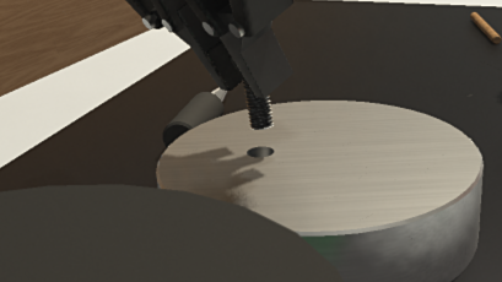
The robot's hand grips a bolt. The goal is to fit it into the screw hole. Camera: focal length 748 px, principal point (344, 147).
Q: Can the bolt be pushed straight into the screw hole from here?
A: Not yet. Swing the bolt's top 5° right and 7° to the near side, pivoting on its lower end. Move the bolt 0.0011 m left and 0.0015 m to the far side. Then guide it straight in.
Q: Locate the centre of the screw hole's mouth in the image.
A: (260, 151)
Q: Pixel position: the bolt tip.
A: (262, 126)
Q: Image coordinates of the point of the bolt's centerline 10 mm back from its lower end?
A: (257, 97)
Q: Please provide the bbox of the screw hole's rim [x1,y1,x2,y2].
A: [246, 146, 274, 157]
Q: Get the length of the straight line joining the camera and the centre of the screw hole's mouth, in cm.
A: 25.2 cm
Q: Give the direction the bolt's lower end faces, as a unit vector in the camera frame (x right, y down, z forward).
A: [0.12, 0.95, 0.29]
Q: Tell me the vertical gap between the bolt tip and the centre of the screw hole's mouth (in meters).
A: 0.0095
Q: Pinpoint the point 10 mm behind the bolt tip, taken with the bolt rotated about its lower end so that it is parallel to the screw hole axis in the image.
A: (260, 98)
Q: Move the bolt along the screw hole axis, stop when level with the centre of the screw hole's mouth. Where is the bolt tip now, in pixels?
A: (263, 153)
